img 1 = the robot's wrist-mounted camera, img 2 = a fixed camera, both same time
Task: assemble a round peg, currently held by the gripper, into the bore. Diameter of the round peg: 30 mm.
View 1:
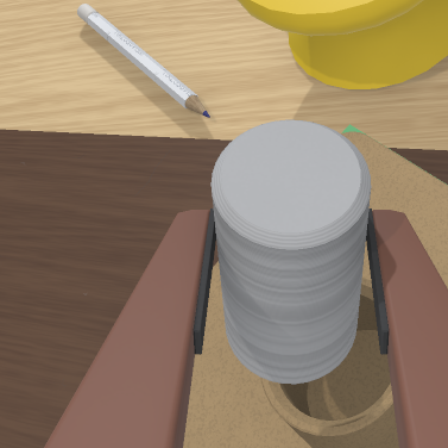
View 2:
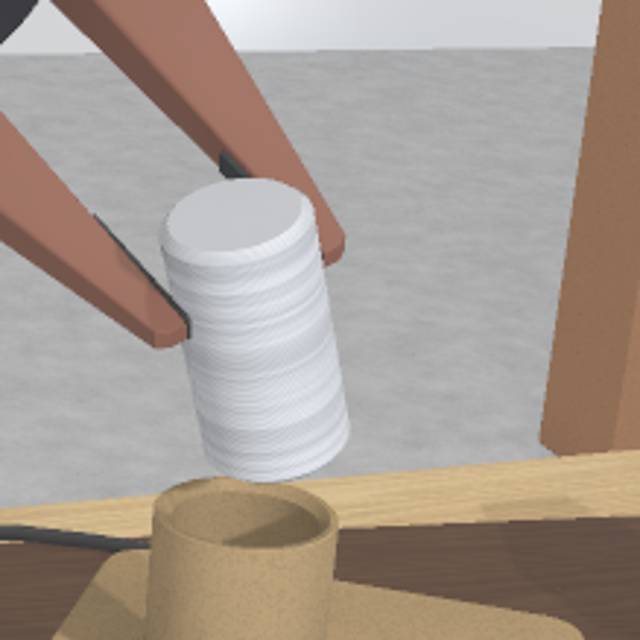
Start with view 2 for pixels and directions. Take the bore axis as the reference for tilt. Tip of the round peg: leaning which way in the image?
Right
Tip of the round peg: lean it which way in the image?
Left
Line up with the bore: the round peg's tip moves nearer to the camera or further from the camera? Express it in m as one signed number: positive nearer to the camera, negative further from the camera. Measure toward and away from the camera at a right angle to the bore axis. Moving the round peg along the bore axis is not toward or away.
0.0023
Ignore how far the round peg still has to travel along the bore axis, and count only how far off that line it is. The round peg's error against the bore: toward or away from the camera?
Away
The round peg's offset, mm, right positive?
5.2 mm
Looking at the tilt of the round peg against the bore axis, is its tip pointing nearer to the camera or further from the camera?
further
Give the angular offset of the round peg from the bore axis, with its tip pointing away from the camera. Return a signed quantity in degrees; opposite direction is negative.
15.4
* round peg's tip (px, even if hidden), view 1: [291, 323]
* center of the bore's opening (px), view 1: [333, 349]
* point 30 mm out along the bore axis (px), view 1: [291, 295]
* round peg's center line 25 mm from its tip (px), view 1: [291, 262]
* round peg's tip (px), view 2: [278, 444]
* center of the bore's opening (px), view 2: [246, 511]
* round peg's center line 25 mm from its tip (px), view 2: [259, 343]
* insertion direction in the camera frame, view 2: [-0.10, 0.90, 0.43]
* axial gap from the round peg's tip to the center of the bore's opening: 0.0146 m
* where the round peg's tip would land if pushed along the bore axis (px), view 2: [271, 510]
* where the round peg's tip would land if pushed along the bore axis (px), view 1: [311, 348]
